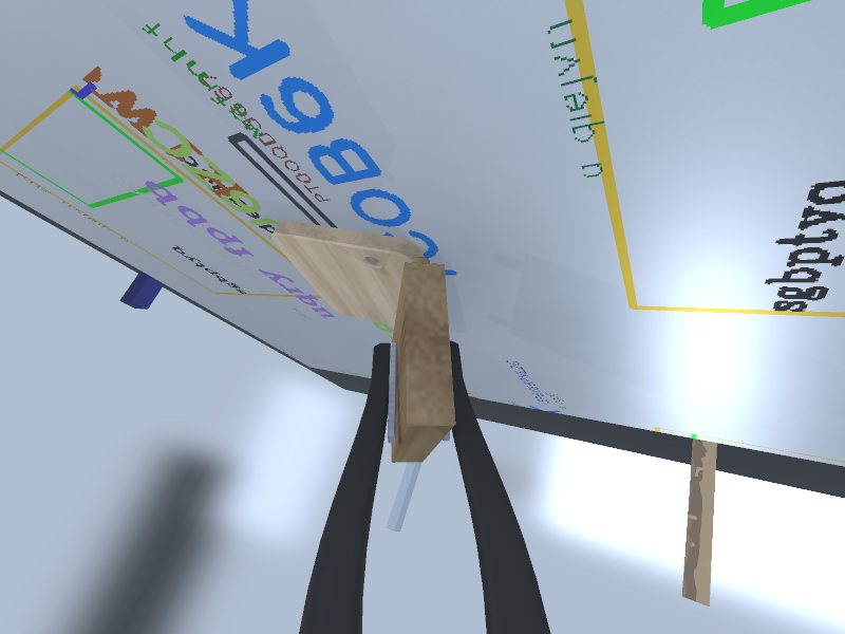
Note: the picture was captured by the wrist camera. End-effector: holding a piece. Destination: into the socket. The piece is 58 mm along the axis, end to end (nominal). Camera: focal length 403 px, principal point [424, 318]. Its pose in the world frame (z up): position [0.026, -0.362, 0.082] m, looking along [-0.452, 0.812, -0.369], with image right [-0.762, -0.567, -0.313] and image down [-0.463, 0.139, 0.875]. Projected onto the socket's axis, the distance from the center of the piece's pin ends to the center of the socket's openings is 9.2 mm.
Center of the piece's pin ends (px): [413, 296]
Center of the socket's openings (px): [389, 291]
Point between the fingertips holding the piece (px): [416, 345]
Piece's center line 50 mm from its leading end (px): [416, 422]
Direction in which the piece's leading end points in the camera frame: [-0.04, -0.88, 0.46]
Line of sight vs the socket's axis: 67°
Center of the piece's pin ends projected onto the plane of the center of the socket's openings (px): [420, 276]
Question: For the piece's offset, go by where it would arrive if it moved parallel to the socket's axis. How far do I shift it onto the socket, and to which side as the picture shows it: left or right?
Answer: 10 mm to the left
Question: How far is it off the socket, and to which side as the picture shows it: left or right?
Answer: 10 mm to the right
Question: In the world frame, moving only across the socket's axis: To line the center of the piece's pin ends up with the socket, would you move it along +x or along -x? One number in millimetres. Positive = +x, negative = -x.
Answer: -1
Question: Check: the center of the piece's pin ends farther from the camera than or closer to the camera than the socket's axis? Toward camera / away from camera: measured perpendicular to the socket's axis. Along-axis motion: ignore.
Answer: Closer
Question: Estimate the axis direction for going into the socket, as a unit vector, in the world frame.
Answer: [0.00, 0.00, -1.00]
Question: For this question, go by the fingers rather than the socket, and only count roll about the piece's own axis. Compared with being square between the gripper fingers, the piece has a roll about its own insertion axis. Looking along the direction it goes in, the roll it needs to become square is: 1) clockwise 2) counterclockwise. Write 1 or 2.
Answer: 2
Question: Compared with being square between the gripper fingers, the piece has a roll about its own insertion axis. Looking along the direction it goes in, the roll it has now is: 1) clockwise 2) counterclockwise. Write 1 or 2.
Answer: 1
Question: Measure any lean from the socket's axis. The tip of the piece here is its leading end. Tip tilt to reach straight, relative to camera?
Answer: 10° toward the camera.
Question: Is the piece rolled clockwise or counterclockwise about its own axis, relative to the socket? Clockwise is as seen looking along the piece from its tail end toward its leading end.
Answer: Clockwise
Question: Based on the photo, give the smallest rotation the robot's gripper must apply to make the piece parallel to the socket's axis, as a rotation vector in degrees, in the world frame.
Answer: [-16, 13, 0]
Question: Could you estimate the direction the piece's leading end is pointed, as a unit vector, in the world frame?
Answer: [0.23, 0.27, -0.93]
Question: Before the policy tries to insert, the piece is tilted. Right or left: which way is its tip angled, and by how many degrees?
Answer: Left, 19 degrees
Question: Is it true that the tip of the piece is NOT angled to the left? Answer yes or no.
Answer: no
